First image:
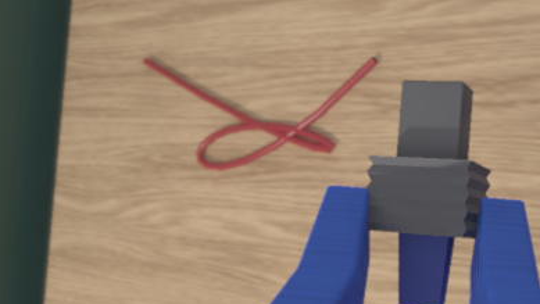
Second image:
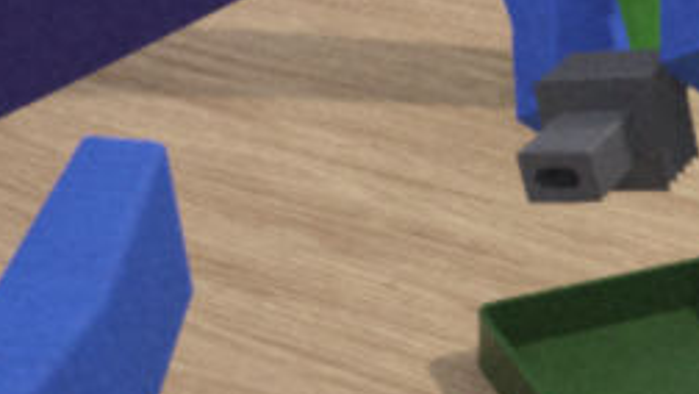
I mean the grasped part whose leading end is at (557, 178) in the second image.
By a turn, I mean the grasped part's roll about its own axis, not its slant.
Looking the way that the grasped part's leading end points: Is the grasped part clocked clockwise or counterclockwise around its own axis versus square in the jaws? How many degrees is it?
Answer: counterclockwise, 16.3°

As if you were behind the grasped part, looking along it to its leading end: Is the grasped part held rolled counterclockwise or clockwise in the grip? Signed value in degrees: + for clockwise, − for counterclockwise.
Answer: -16.3
